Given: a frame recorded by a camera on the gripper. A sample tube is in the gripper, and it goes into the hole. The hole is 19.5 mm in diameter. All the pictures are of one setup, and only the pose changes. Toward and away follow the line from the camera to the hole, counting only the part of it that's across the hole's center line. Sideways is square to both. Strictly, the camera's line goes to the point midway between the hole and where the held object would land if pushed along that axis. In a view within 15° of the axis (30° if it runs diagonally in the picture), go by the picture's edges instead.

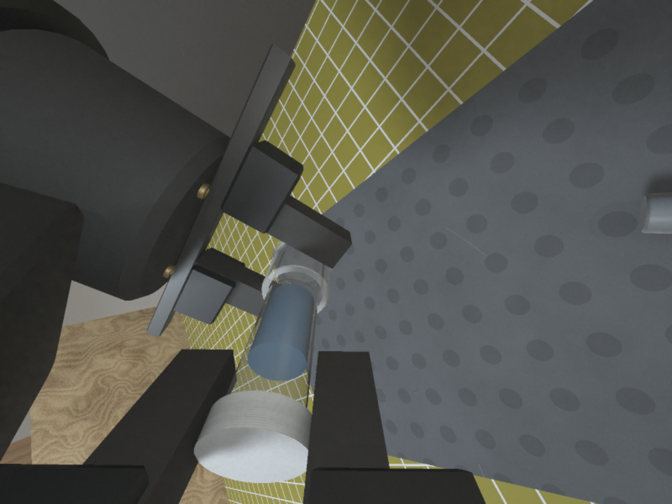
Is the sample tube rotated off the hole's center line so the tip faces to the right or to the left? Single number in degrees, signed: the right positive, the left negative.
0

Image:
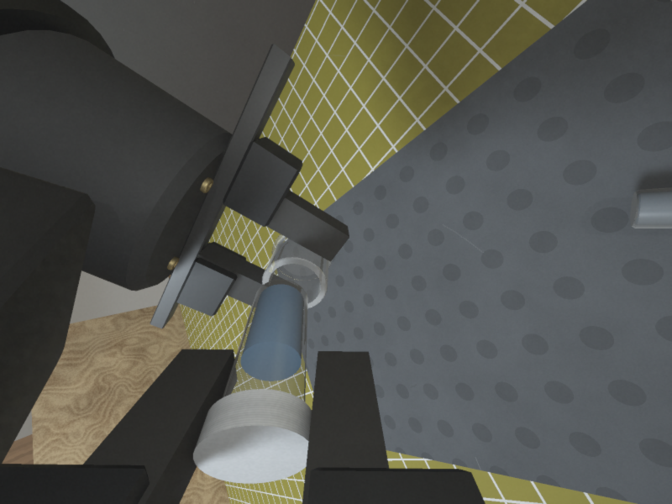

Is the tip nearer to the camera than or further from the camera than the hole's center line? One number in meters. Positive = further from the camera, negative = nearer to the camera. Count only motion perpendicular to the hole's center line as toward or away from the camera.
0.0018

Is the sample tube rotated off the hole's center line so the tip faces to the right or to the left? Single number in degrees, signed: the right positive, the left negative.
-5

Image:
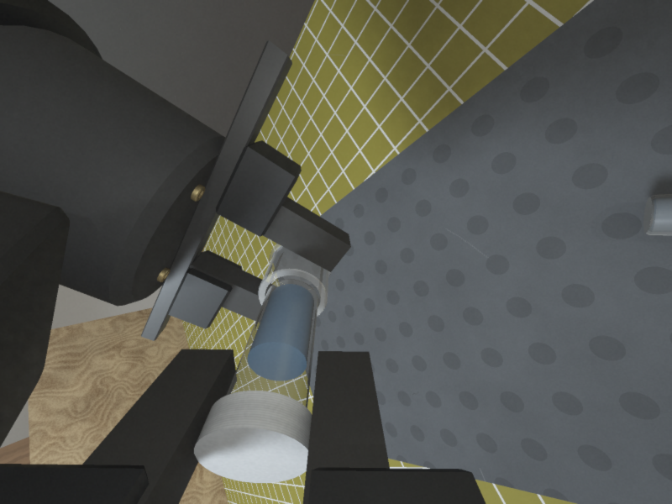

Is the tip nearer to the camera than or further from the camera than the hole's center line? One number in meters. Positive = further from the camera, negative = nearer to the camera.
0.0000

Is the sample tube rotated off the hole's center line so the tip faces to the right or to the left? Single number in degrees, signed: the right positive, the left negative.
0

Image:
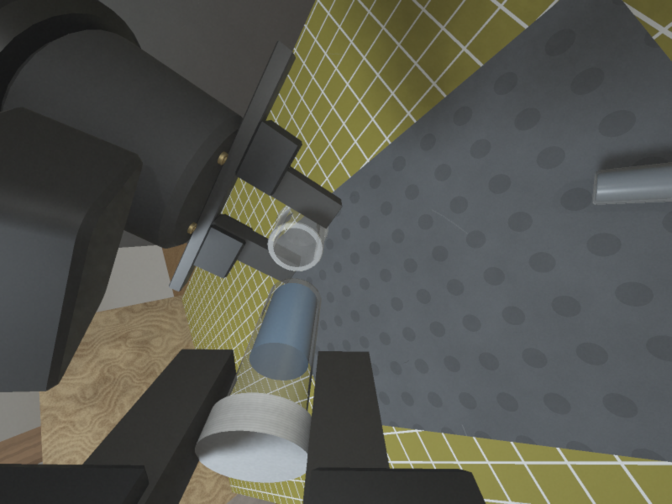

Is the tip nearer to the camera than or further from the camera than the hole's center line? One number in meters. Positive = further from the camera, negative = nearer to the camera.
0.0036

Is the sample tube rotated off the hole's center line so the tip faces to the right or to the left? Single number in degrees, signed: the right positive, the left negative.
1

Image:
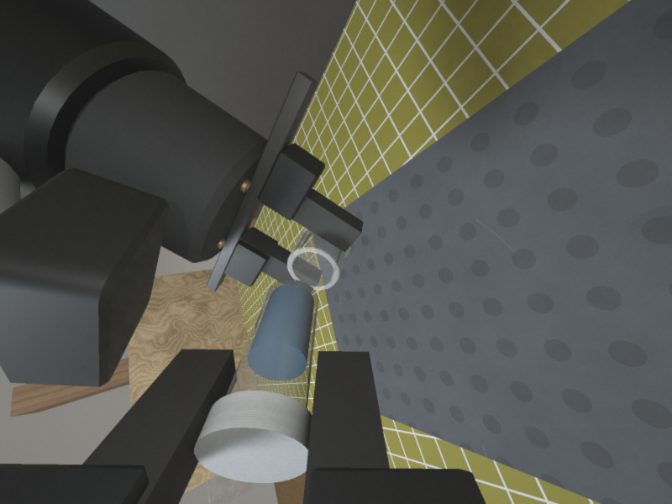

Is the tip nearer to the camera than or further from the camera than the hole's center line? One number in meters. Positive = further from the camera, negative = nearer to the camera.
-0.0059

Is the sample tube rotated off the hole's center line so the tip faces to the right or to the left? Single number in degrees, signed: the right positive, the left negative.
-8

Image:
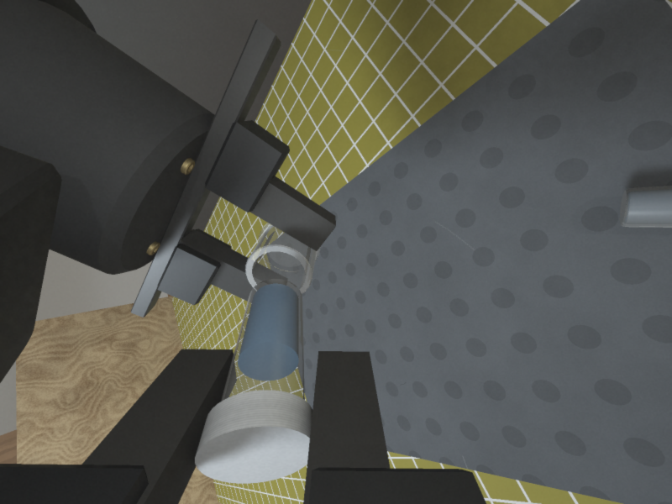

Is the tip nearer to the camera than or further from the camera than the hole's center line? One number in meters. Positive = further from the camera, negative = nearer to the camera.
0.0048

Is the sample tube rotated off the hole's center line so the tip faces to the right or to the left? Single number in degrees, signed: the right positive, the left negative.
-8

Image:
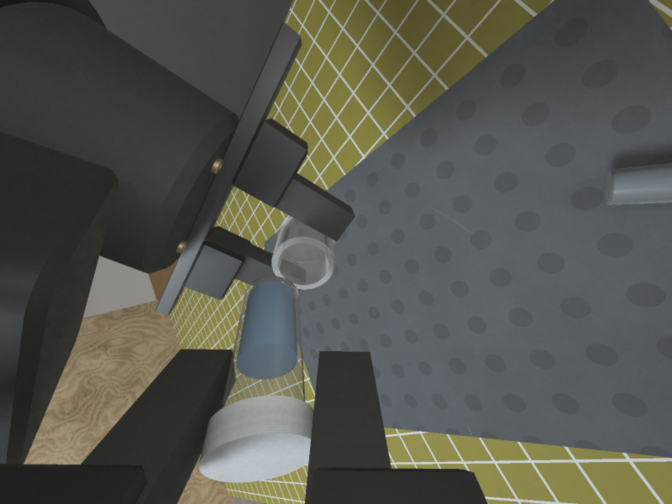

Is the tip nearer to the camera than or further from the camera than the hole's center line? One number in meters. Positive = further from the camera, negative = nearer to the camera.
0.0056

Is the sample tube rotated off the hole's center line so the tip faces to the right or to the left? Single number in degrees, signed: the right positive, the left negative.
-7

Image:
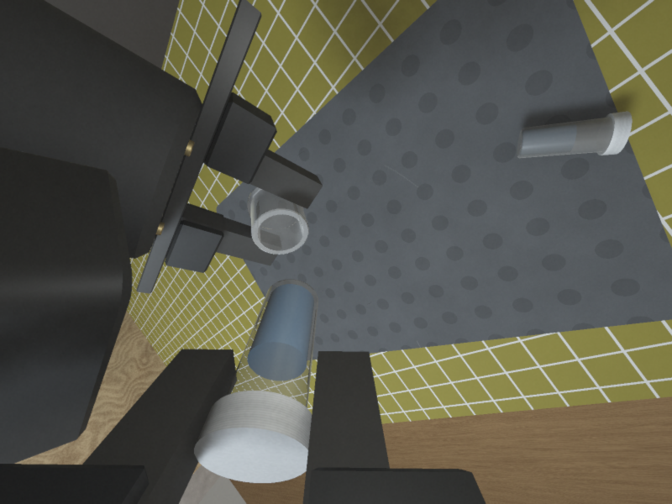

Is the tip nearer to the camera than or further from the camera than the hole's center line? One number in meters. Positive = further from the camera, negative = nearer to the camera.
0.0050

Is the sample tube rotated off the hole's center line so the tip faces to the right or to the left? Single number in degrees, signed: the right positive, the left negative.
15
